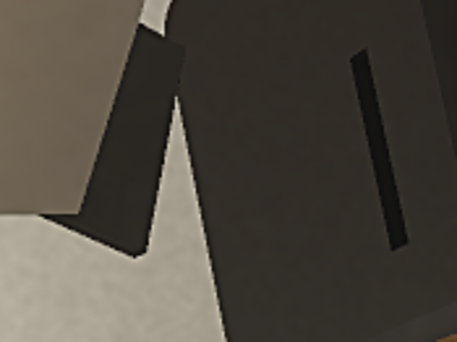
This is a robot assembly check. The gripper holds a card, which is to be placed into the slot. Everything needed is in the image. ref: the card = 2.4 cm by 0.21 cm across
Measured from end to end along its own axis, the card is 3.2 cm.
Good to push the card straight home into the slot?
No. Tilt the card's rear end 18 degrees down in the image and 11 degrees closer to the camera, pivoting on its leading end. Turn it 8 degrees counterclockwise, as seen from its rear end. Move the card 3 mm up in the image and 1 mm closer to the camera. Then guide it straight in.
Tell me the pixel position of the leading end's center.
[161, 152]
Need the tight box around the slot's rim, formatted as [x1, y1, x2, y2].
[349, 47, 408, 251]
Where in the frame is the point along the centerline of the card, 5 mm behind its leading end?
[124, 134]
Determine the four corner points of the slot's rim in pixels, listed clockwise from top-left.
[349, 58], [366, 47], [408, 243], [391, 251]
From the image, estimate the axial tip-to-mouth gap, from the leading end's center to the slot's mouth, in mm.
32
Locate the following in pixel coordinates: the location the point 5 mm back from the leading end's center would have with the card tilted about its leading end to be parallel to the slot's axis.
[124, 149]
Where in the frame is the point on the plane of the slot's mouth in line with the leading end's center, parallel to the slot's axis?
[367, 172]
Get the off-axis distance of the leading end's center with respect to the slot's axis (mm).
3
